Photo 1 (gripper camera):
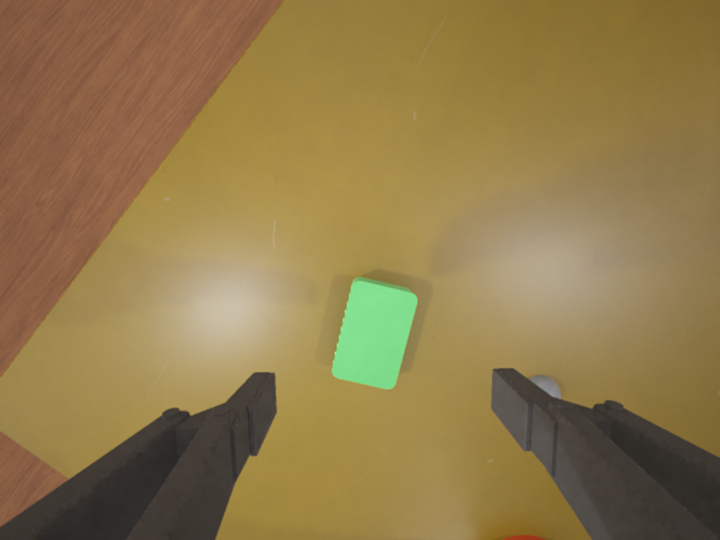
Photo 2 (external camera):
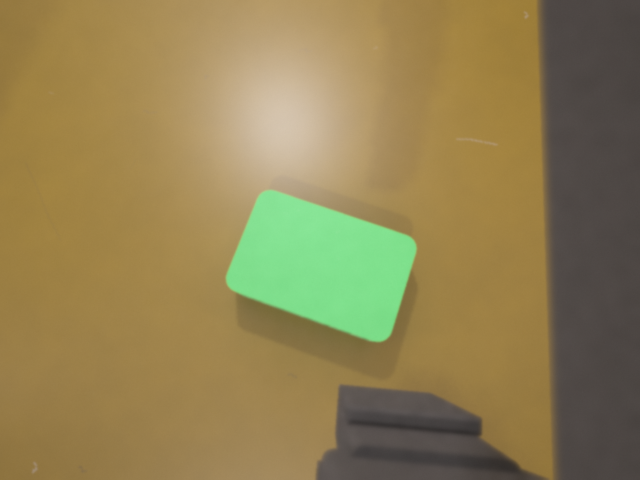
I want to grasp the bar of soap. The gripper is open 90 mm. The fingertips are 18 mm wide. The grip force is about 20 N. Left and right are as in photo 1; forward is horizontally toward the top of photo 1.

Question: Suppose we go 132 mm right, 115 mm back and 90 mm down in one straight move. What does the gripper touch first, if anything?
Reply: Nothing
